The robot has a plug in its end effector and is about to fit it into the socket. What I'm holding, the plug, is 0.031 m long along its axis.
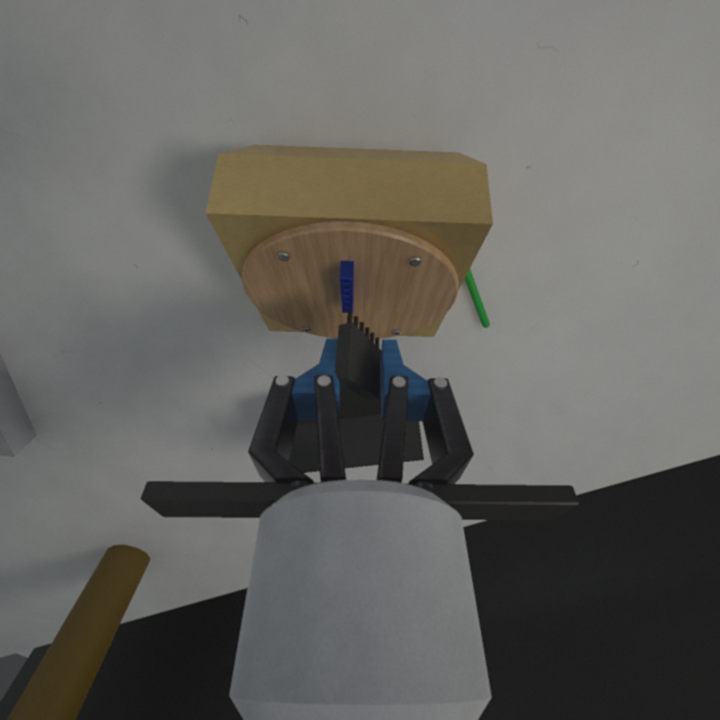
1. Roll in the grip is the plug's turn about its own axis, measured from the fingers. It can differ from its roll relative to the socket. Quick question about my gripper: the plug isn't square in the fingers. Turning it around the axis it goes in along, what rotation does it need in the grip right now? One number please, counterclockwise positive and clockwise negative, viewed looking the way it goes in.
-30°
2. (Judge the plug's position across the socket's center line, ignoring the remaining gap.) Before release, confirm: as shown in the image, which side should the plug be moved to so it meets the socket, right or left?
Left
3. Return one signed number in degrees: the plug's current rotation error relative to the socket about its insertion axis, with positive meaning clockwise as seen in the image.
-30
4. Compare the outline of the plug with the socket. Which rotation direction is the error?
Counterclockwise
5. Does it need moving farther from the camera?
No.
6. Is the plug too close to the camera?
No.
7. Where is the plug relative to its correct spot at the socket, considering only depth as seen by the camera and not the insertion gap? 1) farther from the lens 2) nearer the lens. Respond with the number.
1
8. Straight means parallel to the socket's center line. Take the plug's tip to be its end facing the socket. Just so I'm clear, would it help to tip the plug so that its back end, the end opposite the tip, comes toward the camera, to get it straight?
No
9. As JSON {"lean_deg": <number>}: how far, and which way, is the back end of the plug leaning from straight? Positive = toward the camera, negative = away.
{"lean_deg": 5}
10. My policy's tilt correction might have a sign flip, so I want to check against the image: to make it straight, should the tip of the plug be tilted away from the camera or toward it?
The tip should be tilted toward the camera.
